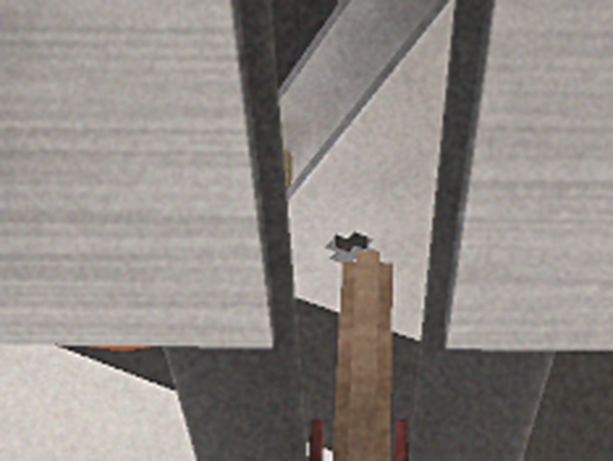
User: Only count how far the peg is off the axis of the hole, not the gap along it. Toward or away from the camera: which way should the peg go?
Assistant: Away from the camera
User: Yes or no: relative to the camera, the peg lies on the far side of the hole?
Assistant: No
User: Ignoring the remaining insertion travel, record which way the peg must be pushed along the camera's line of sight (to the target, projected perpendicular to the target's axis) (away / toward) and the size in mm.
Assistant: Away, 8 mm
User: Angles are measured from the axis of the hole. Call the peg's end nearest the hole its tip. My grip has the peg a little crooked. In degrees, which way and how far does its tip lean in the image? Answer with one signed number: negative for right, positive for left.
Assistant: -2°
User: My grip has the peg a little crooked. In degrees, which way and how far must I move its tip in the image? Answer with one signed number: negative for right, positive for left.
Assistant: 2°
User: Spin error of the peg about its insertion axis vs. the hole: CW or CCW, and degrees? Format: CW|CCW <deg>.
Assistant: CCW 31
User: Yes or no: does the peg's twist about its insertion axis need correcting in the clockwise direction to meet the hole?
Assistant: Yes
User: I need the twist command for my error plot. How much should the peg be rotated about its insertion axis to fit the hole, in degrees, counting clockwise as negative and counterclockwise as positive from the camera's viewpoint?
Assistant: -31°
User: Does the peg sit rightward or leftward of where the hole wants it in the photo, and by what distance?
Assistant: Rightward, 2 mm
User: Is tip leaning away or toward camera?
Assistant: away
